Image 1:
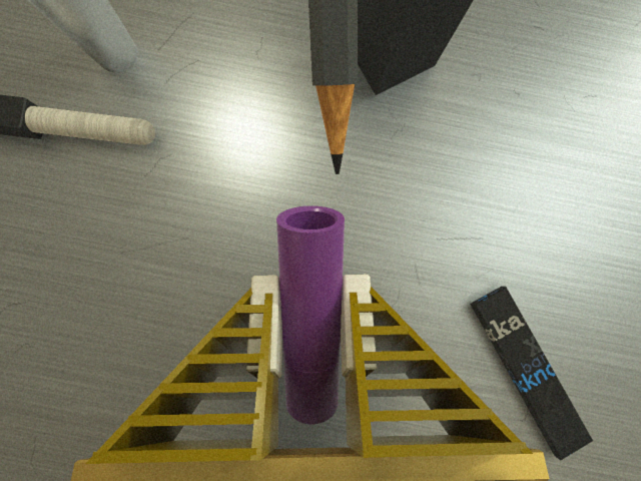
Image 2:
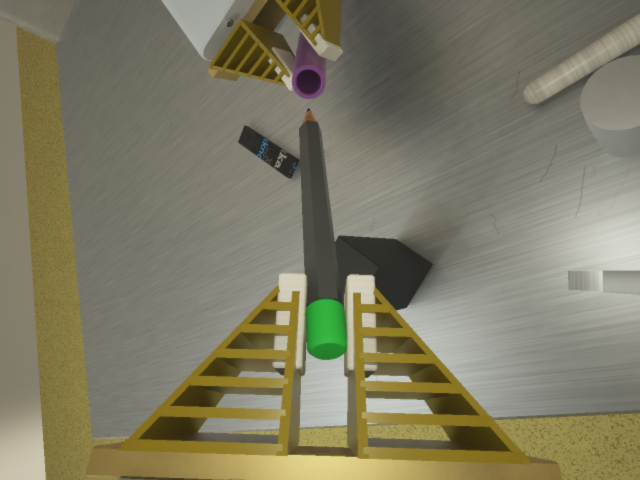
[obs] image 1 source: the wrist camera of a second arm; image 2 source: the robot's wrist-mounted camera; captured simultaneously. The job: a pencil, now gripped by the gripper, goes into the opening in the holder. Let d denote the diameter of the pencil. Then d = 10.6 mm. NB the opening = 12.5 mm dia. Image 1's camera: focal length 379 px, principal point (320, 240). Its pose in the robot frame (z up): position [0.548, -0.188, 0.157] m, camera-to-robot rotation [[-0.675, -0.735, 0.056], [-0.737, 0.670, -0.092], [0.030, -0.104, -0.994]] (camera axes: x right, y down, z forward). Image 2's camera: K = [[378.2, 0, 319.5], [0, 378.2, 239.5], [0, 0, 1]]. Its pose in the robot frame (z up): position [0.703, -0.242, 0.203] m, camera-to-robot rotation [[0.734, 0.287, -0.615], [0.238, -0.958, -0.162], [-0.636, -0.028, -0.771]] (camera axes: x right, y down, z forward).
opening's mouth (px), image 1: (310, 218)
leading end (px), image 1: (337, 173)
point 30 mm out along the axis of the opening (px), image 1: (309, 90)
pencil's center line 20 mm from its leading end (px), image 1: (335, 89)
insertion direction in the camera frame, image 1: [0.00, 0.89, 0.45]
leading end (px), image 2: (308, 109)
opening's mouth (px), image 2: (308, 82)
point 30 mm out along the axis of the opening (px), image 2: (306, 110)
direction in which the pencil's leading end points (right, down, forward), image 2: [-0.06, -0.70, 0.71]
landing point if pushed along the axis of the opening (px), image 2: (309, 100)
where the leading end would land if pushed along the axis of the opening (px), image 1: (336, 208)

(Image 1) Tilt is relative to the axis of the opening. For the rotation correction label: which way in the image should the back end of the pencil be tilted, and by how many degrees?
Right, 3°

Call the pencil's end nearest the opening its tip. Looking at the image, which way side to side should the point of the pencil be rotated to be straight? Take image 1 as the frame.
Left

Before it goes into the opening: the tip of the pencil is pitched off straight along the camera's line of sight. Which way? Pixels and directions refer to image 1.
Toward the lens

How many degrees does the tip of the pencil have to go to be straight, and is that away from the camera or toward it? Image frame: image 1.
3°, away from the camera

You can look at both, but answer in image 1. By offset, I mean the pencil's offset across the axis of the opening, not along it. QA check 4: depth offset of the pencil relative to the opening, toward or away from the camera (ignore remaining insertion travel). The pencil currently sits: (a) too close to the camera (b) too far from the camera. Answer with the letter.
b

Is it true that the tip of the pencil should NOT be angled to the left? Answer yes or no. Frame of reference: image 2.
yes

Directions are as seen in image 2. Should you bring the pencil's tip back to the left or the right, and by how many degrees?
The right, 4°
